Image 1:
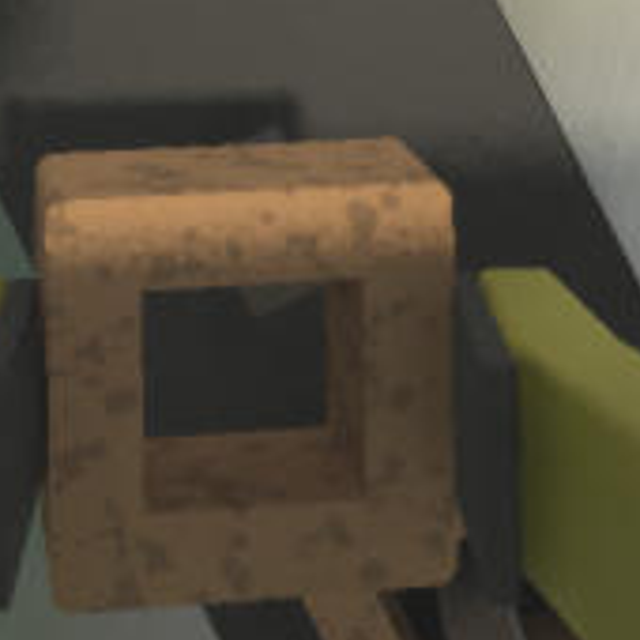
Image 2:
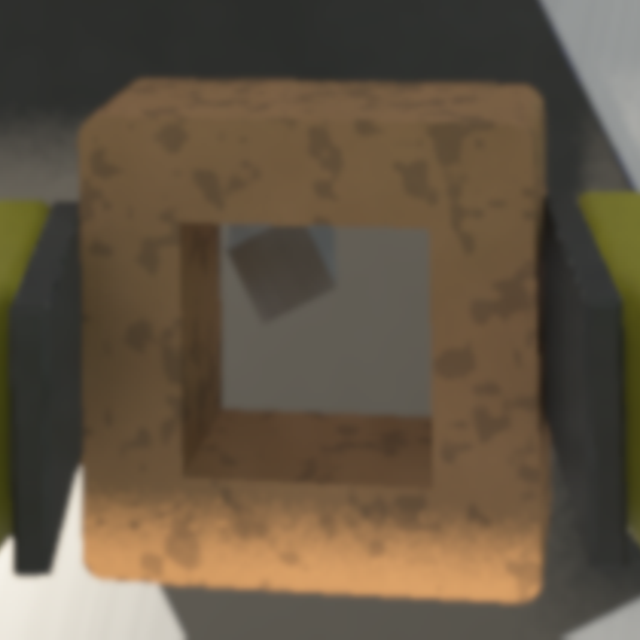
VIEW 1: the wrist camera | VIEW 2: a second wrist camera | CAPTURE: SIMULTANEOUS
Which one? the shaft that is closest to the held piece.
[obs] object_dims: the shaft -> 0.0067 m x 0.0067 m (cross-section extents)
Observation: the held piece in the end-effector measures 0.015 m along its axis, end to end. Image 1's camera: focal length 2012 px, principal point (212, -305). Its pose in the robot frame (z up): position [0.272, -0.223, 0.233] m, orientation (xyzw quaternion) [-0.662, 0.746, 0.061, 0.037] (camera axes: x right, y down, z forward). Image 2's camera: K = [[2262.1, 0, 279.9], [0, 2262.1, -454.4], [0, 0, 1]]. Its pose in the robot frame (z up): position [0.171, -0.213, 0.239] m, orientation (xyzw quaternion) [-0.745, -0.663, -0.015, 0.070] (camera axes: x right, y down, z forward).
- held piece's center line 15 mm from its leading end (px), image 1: (254, 395)
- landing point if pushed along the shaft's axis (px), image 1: (226, 290)
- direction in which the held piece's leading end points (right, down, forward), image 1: [-0.14, -0.01, 0.99]
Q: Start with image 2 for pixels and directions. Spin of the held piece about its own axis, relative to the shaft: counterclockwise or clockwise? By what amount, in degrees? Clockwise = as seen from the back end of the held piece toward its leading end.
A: clockwise, 26°
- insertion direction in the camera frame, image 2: [0.01, 0.02, 1.00]
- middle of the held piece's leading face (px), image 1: (225, 331)
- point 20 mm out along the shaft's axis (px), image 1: (276, 335)
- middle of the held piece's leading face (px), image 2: (335, 294)
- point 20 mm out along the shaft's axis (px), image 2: (278, 351)
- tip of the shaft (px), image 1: (271, 269)
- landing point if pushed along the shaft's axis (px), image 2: (332, 245)
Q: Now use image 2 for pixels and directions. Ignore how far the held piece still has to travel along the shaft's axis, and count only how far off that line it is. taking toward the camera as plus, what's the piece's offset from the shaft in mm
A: +2 mm
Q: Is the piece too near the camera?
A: Yes
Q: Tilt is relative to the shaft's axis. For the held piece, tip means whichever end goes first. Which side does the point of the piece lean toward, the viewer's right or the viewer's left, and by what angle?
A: The viewer's right, 9°
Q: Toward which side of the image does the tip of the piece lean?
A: Right
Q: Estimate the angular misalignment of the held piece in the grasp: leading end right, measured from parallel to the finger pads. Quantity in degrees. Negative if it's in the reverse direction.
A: 9
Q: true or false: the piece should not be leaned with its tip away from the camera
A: true
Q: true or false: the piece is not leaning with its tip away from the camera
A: false
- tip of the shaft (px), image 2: (281, 268)
